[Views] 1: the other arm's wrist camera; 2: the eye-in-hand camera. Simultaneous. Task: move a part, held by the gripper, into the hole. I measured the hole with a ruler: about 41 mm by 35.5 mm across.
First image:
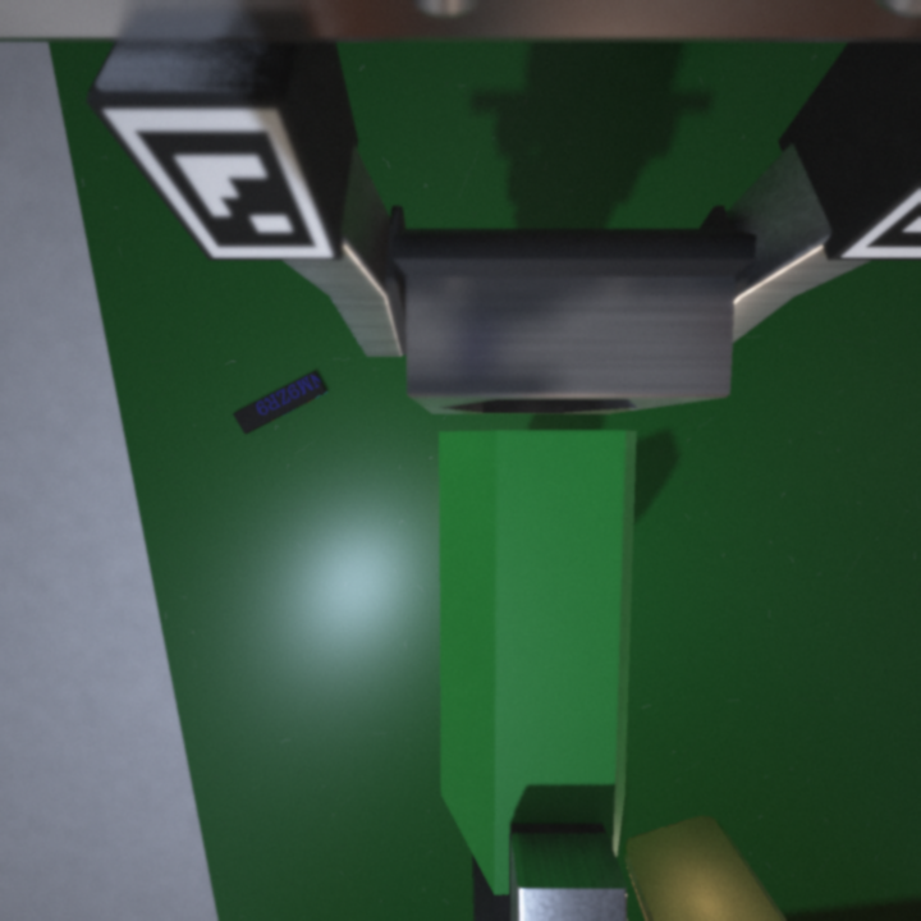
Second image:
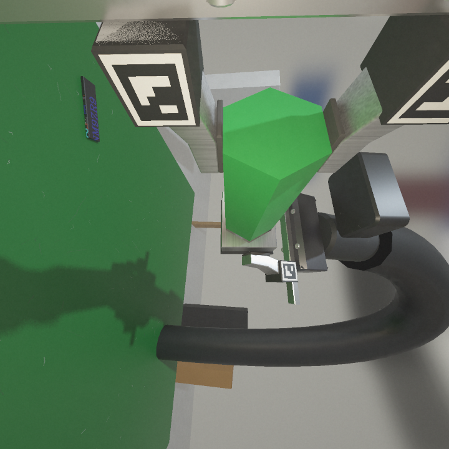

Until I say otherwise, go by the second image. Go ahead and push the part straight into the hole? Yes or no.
Yes. It's lined up and straight, so push it straight in.
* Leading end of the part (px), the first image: [537, 431]
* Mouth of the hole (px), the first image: [538, 407]
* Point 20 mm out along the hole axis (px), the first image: [536, 504]
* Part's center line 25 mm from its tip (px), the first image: [536, 550]
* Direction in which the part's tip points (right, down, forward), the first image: [0.00, -1.00, -0.07]
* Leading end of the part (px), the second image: [248, 215]
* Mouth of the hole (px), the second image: [248, 217]
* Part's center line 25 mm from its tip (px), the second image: [253, 200]
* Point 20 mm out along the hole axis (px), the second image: [251, 207]
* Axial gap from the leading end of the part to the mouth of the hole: 4.9 mm
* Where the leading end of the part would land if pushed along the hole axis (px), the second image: [248, 217]
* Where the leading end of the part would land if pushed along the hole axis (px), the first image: [537, 407]
